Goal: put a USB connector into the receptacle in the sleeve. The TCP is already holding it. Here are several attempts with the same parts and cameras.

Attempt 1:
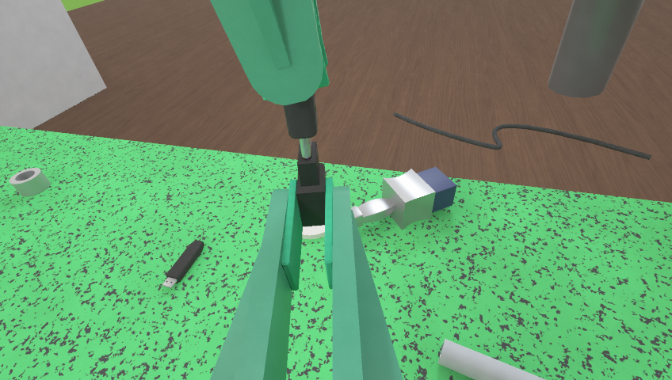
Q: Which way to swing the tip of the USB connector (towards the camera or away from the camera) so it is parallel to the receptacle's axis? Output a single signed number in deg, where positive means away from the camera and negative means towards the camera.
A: 0.0
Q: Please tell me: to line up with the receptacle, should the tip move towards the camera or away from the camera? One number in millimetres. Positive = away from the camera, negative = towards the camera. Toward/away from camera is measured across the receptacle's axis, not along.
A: 0
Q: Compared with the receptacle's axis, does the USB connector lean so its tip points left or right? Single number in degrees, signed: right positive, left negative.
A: 0.0
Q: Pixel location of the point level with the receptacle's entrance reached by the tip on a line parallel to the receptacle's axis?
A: (307, 151)
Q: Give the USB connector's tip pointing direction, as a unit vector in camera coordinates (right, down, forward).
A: [0.07, 0.77, 0.63]
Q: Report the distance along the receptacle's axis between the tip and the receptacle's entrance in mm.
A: 0 mm

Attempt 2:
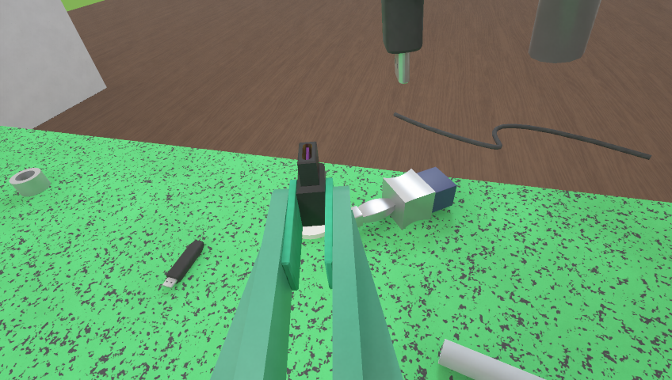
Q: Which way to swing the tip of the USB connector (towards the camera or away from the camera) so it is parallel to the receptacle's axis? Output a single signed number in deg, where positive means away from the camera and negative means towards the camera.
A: 0.5
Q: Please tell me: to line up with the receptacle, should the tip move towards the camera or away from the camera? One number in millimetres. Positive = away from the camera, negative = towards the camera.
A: 3
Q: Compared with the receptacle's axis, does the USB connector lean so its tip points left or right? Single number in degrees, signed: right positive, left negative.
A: 3.3
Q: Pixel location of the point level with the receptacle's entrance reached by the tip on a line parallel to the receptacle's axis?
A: (398, 152)
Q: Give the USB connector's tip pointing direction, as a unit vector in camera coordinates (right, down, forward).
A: [0.13, 0.78, 0.62]
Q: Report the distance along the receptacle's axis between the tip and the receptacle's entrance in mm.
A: 21 mm

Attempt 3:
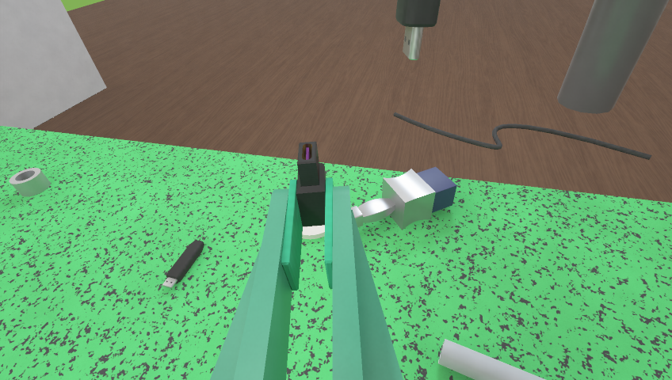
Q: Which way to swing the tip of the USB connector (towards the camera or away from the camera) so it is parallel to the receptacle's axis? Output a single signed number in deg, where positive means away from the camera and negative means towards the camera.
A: 3.5
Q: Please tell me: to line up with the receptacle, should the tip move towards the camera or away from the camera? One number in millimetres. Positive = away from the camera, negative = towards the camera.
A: -2
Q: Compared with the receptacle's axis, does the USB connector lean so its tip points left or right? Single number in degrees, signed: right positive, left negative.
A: -4.6
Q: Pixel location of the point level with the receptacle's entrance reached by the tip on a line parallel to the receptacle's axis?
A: (404, 143)
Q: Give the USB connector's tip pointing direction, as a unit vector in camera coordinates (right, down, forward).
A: [-0.01, 0.81, 0.58]
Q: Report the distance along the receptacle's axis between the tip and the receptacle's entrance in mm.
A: 24 mm

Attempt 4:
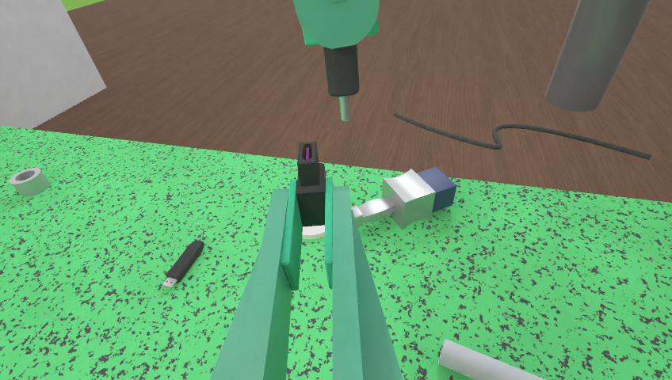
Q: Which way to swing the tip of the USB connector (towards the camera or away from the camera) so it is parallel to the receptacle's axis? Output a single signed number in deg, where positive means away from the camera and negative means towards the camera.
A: 3.2
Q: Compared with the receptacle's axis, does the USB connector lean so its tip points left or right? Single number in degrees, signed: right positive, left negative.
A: 1.2
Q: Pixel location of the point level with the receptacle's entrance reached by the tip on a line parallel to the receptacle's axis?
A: (347, 148)
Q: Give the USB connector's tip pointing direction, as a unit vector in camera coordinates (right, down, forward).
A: [0.10, 0.81, 0.58]
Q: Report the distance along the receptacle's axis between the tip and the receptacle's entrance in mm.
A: 10 mm

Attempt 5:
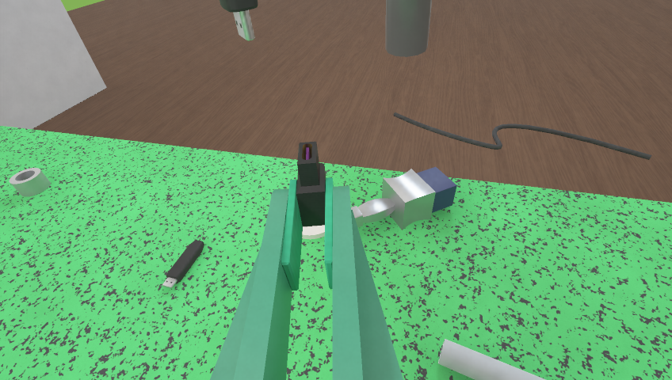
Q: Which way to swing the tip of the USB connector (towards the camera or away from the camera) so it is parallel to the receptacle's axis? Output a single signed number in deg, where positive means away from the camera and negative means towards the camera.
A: -1.1
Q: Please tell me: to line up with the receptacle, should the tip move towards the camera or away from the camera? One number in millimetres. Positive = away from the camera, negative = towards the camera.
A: -16
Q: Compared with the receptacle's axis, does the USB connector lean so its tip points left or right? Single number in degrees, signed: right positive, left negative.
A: 0.9
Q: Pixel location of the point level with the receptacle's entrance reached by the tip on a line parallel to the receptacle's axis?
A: (268, 131)
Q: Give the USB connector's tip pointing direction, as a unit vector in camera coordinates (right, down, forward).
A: [0.08, 0.76, 0.64]
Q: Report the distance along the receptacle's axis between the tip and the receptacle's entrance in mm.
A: 28 mm

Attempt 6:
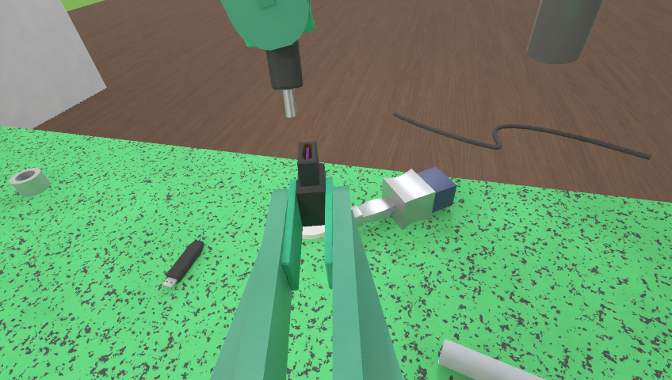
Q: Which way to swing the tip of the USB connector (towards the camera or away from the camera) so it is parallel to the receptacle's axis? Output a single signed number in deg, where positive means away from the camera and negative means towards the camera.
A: 15.0
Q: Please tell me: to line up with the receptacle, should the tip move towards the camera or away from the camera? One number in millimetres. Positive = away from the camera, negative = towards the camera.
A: 0
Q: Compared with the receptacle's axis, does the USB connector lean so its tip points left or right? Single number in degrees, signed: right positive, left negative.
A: -1.7
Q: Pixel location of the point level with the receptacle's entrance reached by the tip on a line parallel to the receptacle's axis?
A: (298, 153)
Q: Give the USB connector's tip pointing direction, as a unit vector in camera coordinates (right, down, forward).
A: [0.08, 0.91, 0.40]
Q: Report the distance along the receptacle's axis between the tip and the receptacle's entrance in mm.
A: 12 mm

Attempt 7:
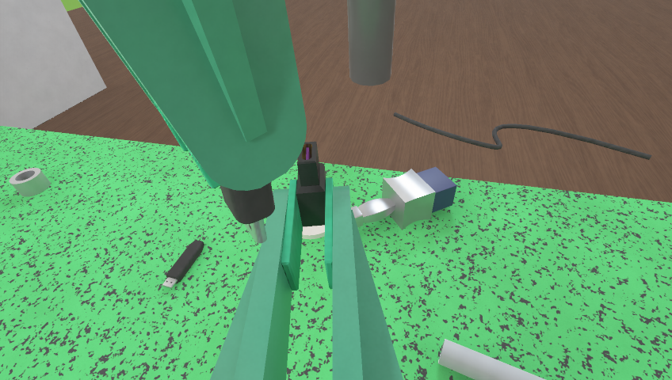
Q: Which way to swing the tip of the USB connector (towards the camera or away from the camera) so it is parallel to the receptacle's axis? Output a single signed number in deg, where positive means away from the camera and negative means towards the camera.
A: 1.1
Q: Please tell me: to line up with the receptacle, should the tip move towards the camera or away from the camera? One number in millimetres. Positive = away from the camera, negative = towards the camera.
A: 29
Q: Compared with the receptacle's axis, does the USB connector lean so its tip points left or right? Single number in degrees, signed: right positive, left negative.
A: -3.5
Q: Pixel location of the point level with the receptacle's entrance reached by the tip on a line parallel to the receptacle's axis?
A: (256, 235)
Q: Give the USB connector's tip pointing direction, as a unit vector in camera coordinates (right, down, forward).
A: [0.02, 0.80, 0.60]
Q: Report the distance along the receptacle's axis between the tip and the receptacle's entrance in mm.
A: 1 mm
